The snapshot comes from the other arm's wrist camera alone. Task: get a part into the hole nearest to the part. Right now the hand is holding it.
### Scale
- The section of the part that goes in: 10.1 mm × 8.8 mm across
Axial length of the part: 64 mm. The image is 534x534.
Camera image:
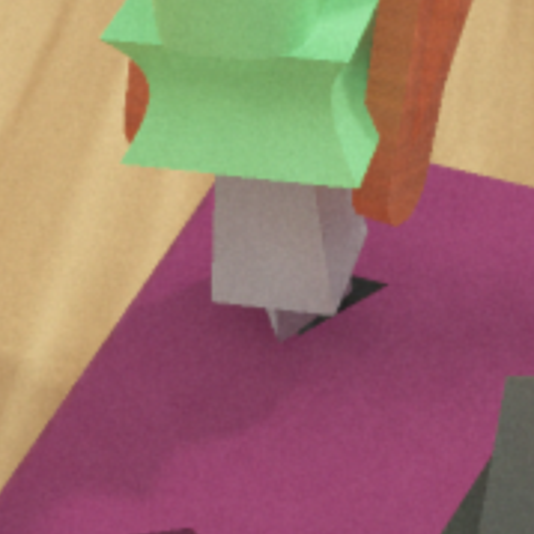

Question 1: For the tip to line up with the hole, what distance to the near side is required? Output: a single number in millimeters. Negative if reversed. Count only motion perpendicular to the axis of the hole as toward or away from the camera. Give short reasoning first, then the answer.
Tip at (295, 306), hole at (322, 291)
Gap along the axis ≈ 0.6 mm
Pushed straight in, it lands at (295, 311)
Its miss has a component of 19.4 px to the near side
Scale that way ≈ 6.69 px/mm
Offset = 19.4 / 6.69 = 2.9 mm
Final answer: -2.9
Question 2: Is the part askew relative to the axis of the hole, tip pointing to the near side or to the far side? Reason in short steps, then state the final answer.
If it were straight, the part would be seen about 47° from end-on
It's seen about 49° from end-on
Its top leans 49 - 47 = 2° to the far side, so its tip points to the near side
Final answer: Near side
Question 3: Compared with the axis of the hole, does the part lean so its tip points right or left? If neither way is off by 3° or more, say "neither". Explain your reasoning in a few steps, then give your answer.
Tip at (295, 306)
30 mm back along its center line: (270, 59)
If it were straight, that would be at (300, 63)
The difference has a component of 30.1 px left
At about 10.93 px/mm, that's 30.1 / 10.93 = 2.8 mm
Its top leans asin(2.8 / 30) = 5° that way, so its tip points right
Final answer: Right
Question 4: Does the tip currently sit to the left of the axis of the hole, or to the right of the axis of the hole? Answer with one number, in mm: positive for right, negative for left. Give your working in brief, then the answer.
Tip at (295, 306), hole at (322, 291)
Gap along the axis ≈ 0.6 mm
Pushed straight in, it lands at (295, 311)
Its miss has a component of 26.8 px left
Scale that way ≈ 9.86 px/mm
Offset = 26.8 / 9.86 = 2.7 mm
Final answer: -2.7
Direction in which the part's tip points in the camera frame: [0.01, 0.85, 0.53]
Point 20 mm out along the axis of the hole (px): (327, 137)
